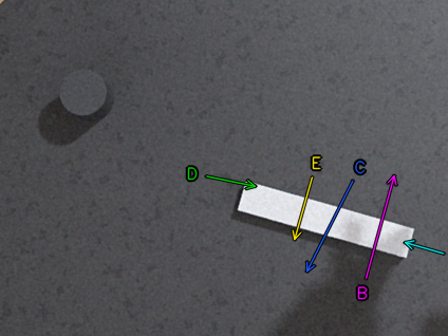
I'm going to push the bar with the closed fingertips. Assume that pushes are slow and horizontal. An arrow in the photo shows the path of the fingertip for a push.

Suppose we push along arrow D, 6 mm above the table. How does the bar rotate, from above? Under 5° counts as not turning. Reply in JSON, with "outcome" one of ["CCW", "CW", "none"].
{"outcome": "none"}
